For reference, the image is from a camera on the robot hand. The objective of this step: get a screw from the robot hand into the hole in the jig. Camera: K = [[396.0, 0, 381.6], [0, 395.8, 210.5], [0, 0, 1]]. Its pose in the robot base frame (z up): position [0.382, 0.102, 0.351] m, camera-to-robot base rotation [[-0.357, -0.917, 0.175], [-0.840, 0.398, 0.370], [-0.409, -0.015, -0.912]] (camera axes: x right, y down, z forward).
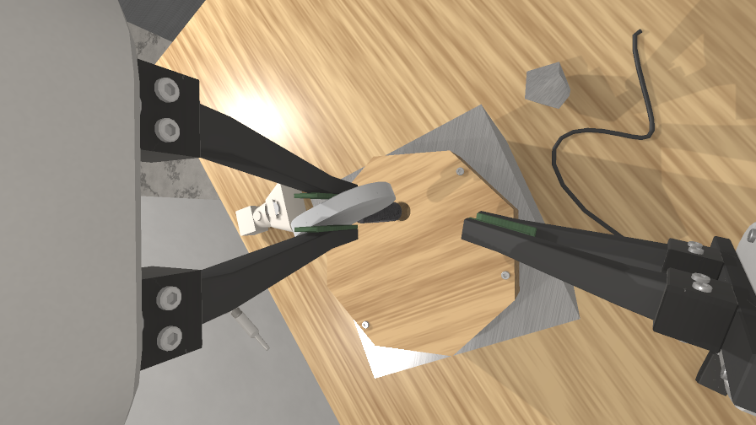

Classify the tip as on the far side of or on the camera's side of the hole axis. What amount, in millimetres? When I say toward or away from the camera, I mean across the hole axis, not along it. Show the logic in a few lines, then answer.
Tip at [393, 211], hole at [401, 211]
Gap along the axis ≈ 24.5 mm
Pushed straight in, it lands at [410, 212]
Its miss has a component of 8.8 px towards the camera
Scale that way ≈ 1.68 px/mm
Offset = 8.8 / 1.68 = 5.2 mm
Answer: 5.2 mm to the camera's side

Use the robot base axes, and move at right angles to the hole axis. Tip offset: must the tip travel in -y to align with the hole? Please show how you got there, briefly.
Move down in the image ≈ -0.2 mm, along [-0.90, 0.43, 0.00]
Move away from the camera ≈ 5.3 mm, along [0.43, 0.90, 0.00]
y: -0.2 × 0.43 + 5.3 × 0.9 = 4.7 mm
Answer: no

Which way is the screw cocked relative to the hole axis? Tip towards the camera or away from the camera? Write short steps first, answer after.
If it were straight, the screw would be seen about 23° from end-on
It's seen about 24° from end-on
Its back end leans 24 - 23 = 1° away from the camera, so its tip points towards the camera
Answer: towards

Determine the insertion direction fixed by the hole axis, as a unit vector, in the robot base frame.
[0.00, 0.00, -1.00]

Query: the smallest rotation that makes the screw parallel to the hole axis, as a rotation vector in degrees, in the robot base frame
[2, 0, 0]

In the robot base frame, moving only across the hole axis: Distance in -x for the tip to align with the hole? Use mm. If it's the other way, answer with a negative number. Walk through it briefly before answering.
Move down in the image ≈ -0.2 mm, along [-0.90, 0.43, 0.00]
Move away from the camera ≈ 5.3 mm, along [0.43, 0.90, 0.00]
x: -0.2 × -0.9 + 5.3 × 0.43 = 2.5 mm
Answer: -2.5
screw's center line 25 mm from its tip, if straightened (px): [371, 210]
